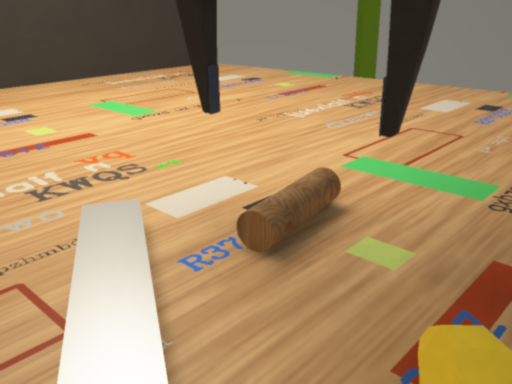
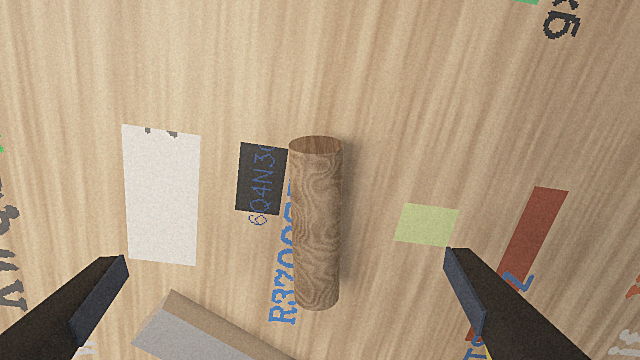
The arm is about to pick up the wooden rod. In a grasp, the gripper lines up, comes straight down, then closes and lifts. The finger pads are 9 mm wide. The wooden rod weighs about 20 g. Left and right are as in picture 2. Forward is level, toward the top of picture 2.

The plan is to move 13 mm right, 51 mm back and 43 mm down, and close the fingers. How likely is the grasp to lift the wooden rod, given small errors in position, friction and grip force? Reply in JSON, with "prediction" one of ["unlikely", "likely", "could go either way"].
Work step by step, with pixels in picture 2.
Open fingertips: [213, 292] and [428, 286]
Their height above the table: 13 mm
Way in: clear.
The fingers overlap it by 10 mm from their tips.
Width at the pads: 22 mm
Once gripped, the pads press on it about 10° from head-on.
Weight: about 20 g
Center of mass: [316, 226], 37 mm horizontally from the middle of where it's gripped
The pads can hold that.
Answer: {"prediction": "likely"}

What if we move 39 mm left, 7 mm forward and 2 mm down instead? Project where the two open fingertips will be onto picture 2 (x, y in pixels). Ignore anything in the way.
[6, 245] and [329, 238]

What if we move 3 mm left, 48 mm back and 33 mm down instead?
[173, 302] and [400, 296]

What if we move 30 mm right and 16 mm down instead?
[226, 237] and [509, 230]
